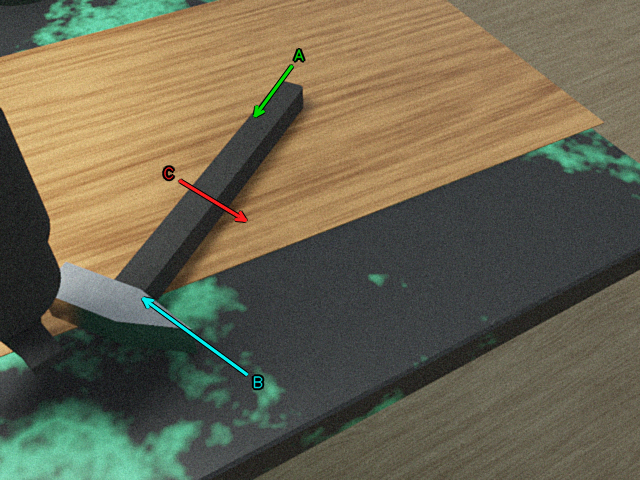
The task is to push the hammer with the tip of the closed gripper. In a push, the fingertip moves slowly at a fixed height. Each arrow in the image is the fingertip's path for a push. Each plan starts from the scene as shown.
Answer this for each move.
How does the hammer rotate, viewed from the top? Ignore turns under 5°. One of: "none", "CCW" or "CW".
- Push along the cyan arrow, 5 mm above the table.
none
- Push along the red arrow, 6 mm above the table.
CW
